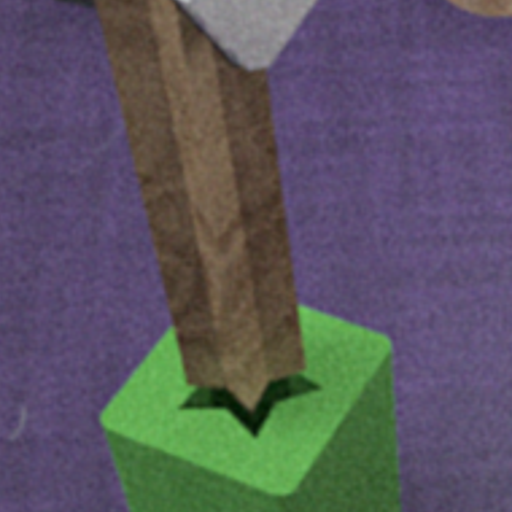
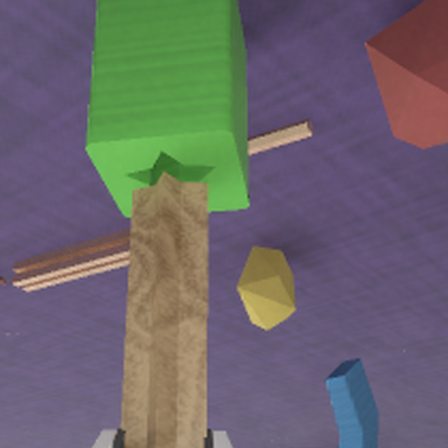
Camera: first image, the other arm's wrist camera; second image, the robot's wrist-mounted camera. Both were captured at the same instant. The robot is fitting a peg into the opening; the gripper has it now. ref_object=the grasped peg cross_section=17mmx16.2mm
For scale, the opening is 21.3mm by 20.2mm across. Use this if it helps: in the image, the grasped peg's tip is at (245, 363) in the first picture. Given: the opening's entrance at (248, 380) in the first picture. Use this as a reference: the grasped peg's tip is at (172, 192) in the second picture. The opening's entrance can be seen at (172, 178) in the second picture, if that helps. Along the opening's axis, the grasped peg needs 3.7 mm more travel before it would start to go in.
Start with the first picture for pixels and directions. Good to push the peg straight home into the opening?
Yes. It's lined up and straight, so slide it straight in.
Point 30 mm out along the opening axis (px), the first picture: (218, 222)
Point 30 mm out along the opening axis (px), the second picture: (169, 301)
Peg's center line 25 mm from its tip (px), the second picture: (170, 295)
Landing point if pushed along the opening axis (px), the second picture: (173, 178)
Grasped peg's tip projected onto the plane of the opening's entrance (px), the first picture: (248, 380)
